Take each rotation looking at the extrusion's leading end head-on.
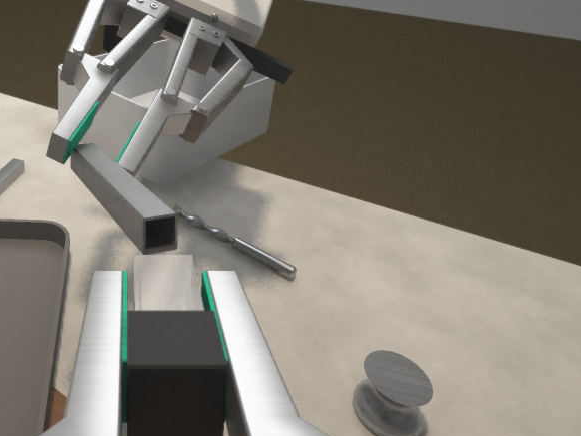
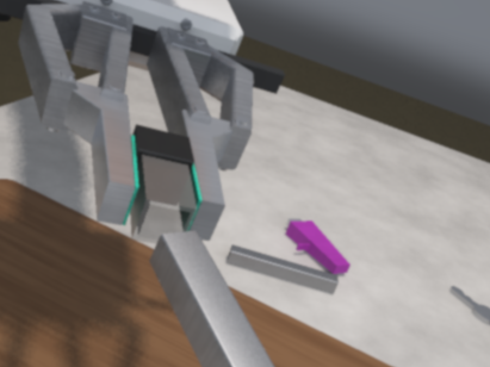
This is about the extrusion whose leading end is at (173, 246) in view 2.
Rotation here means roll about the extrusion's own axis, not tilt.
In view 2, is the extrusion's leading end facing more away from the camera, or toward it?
Away

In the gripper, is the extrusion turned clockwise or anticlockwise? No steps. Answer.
Anticlockwise

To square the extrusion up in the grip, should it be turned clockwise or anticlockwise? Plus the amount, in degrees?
27° clockwise
